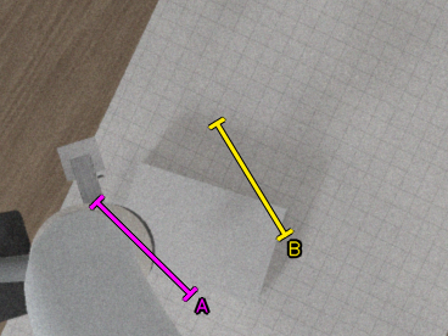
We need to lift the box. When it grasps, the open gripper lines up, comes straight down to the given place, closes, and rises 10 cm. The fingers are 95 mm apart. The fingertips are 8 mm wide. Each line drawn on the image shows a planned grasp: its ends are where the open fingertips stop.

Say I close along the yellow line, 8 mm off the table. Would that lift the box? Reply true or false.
false
